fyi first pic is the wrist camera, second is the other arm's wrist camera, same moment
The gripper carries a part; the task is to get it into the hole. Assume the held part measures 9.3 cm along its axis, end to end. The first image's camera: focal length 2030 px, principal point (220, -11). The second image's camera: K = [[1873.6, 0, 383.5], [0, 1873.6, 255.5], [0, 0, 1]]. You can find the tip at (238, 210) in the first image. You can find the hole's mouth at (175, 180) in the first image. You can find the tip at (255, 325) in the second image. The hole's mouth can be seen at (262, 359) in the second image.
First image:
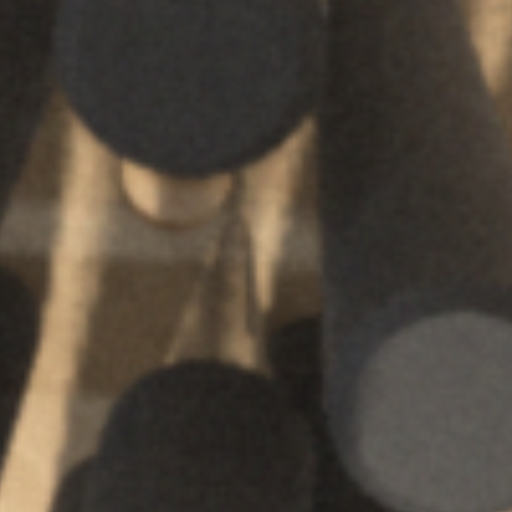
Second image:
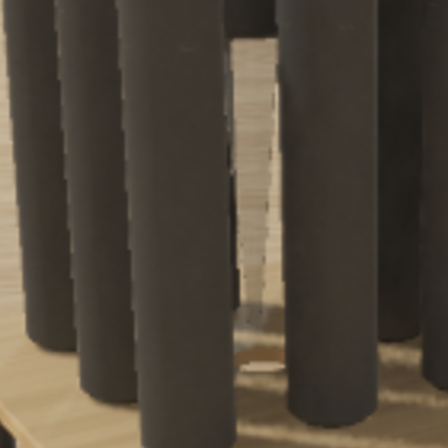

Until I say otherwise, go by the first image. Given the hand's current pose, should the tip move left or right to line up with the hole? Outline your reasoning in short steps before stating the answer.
Tip at (238, 210), hole at (175, 180)
Gap along the axis ≈ 6.1 mm
Pushed straight in, it lands at (240, 179)
Its miss has a component of 64.8 px right
Scale that way ≈ 14.84 px/mm
Offset = 64.8 / 14.84 = 4.4 mm
Final answer: Left
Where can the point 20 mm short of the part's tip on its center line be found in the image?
(222, 331)
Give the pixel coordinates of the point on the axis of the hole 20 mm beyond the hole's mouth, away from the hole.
(156, 290)
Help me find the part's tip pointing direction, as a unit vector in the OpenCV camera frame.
[0.05, -0.23, 0.97]
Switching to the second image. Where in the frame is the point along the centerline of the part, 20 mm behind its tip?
(251, 159)
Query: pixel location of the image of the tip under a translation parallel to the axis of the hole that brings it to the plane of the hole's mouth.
(256, 374)
